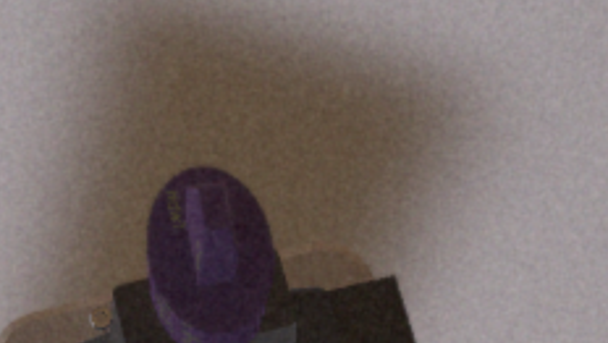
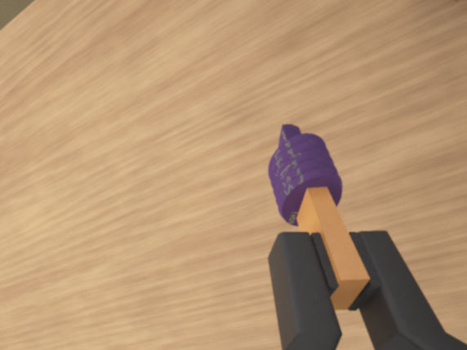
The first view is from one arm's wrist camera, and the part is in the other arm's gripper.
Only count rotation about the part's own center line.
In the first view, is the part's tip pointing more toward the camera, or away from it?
toward
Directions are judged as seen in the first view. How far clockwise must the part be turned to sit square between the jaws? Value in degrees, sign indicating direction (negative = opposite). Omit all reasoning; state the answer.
-4.6
